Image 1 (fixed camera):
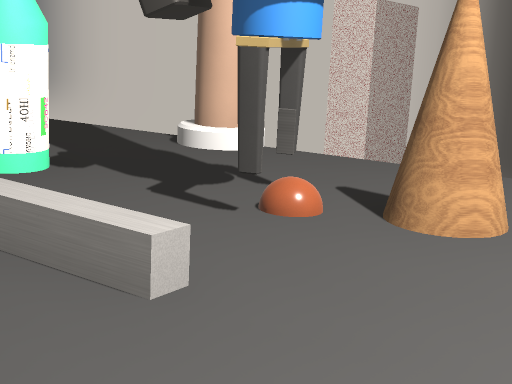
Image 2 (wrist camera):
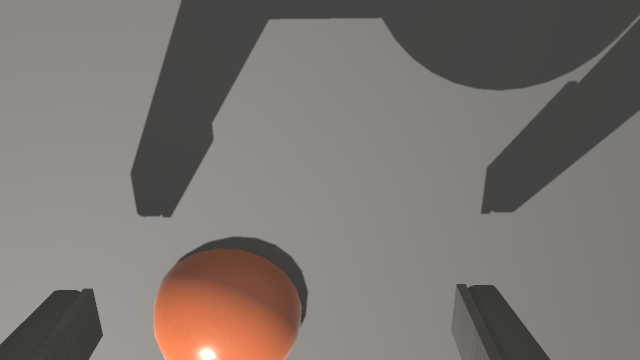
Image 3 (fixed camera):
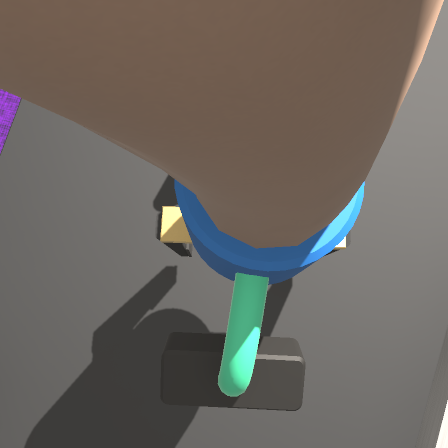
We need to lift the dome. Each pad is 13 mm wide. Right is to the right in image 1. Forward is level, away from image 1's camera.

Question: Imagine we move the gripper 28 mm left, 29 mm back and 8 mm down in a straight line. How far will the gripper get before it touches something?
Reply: All the way
